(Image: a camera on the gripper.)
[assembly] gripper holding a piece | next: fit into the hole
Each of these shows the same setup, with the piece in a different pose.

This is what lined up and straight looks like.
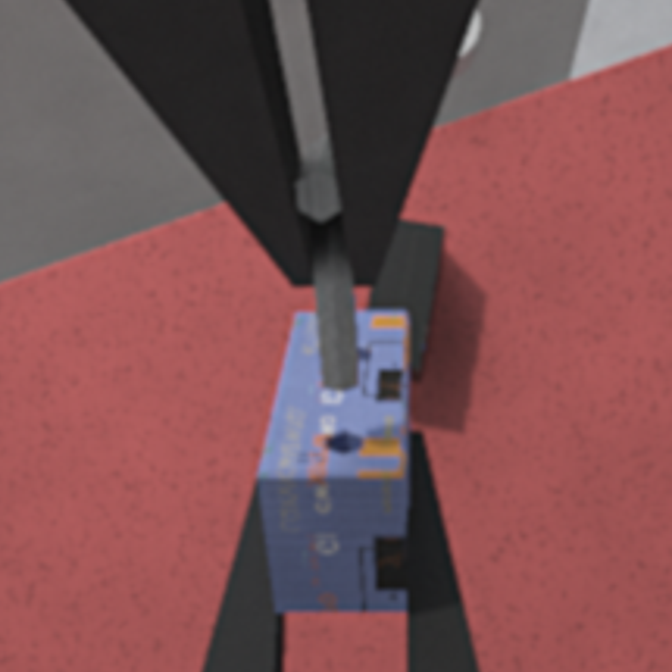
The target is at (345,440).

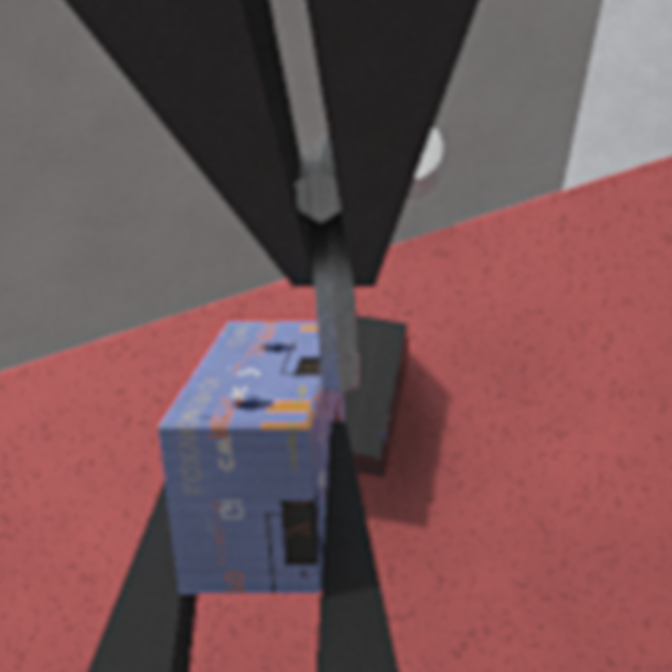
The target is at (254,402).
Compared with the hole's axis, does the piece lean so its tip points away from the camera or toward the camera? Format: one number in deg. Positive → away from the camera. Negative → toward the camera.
+11
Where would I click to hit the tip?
(341,383)

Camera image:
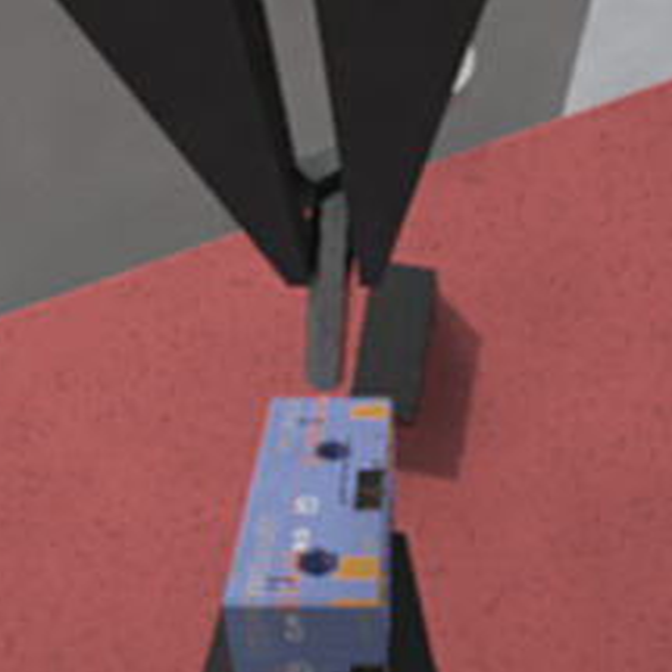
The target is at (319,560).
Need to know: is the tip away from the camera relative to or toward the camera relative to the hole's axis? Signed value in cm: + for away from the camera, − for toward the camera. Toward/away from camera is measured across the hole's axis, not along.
+2.4
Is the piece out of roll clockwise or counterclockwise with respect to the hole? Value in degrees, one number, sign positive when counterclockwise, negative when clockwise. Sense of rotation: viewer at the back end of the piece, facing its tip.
-23
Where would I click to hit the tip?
(323,383)

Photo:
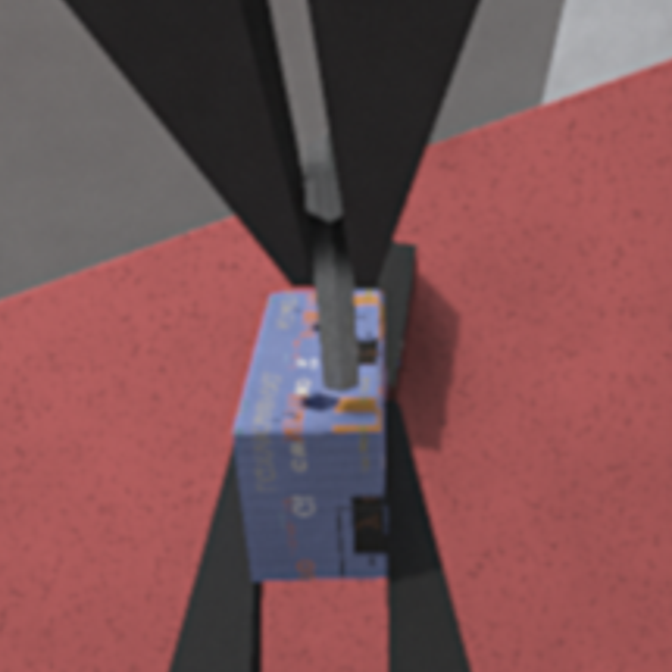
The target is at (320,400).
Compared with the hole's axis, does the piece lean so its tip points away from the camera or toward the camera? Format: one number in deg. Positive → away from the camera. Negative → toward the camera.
+3
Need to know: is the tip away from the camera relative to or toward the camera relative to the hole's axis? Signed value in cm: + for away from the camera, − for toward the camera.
-0.4
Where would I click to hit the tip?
(341,383)

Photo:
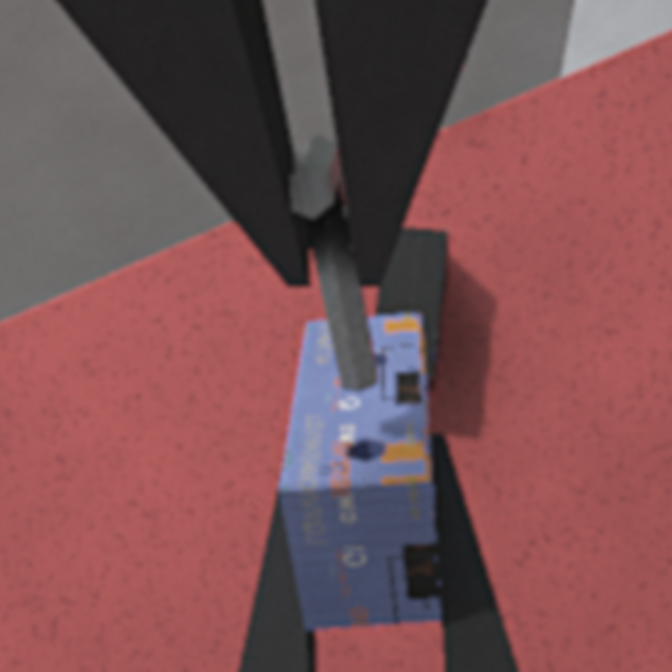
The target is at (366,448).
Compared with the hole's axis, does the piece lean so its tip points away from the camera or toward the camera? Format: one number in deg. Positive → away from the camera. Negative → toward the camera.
-1
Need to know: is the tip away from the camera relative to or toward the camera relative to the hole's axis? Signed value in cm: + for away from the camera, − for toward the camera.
+0.5
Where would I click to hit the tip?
(360,383)

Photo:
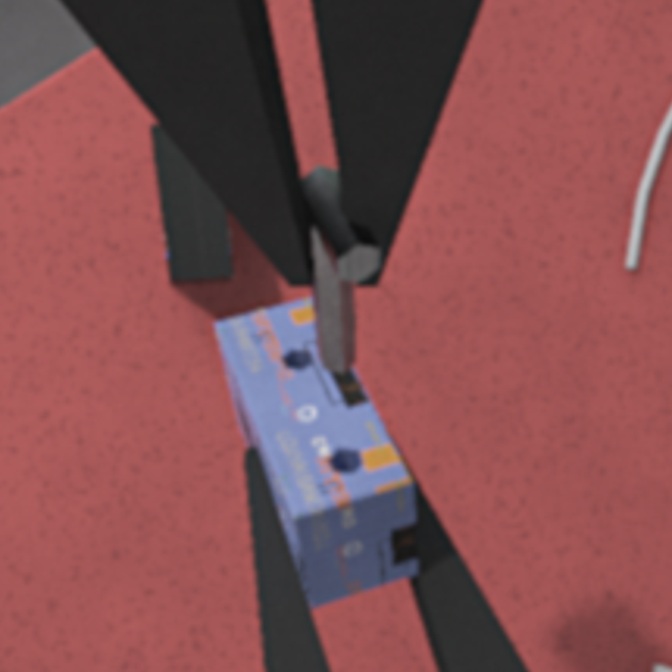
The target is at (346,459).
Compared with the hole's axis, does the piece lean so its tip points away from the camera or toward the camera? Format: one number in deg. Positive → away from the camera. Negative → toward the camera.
+11
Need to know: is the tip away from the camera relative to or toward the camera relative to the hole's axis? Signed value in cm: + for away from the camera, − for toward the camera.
-0.3
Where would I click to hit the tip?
(337,359)

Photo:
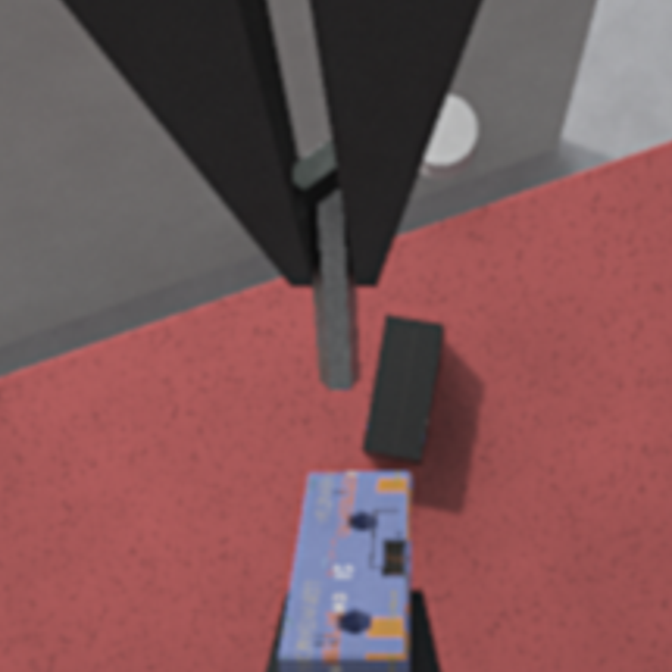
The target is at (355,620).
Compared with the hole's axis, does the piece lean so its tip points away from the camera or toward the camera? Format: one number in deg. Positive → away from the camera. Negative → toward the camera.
+2
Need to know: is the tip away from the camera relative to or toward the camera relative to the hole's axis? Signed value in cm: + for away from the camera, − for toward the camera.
+0.4
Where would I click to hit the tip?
(340,382)

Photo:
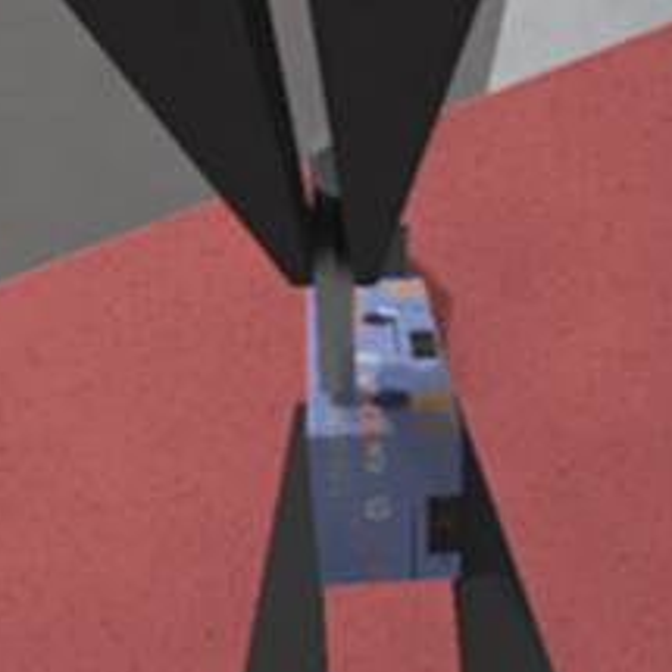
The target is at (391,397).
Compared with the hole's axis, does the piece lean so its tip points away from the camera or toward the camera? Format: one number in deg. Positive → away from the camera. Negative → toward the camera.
-7
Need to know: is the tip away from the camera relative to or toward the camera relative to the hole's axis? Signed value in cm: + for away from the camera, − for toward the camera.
-0.1
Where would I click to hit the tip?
(337,388)
